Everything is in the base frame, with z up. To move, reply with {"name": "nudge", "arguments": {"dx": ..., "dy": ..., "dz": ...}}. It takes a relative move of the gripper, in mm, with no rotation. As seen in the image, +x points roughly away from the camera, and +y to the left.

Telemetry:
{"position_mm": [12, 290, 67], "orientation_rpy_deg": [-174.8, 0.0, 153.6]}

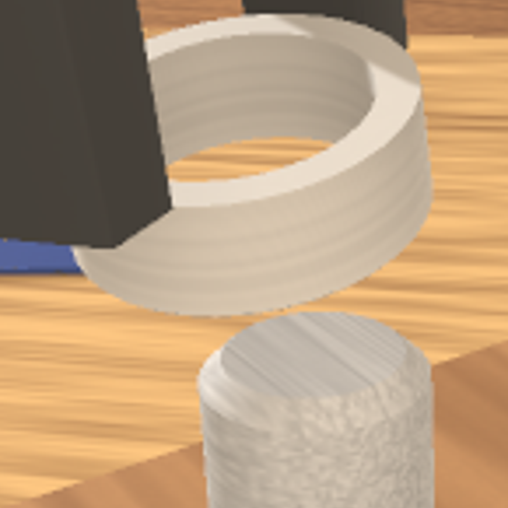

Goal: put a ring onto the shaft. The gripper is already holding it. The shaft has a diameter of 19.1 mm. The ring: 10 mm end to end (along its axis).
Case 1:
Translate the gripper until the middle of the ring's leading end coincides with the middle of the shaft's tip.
{"name": "nudge", "arguments": {"dx": -2, "dy": -5, "dz": -12}}
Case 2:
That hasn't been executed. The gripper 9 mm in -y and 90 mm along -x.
{"name": "nudge", "arguments": {"dx": -90, "dy": -9, "dz": 0}}
